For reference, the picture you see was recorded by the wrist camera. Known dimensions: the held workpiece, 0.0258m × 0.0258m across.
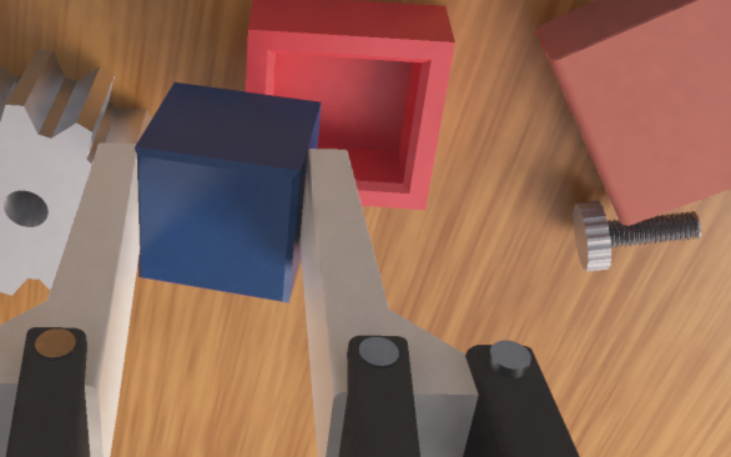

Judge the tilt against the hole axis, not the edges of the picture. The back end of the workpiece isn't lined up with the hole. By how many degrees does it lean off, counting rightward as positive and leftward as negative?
-8°
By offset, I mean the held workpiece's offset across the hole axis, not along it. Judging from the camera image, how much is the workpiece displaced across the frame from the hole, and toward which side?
17 mm toward the left
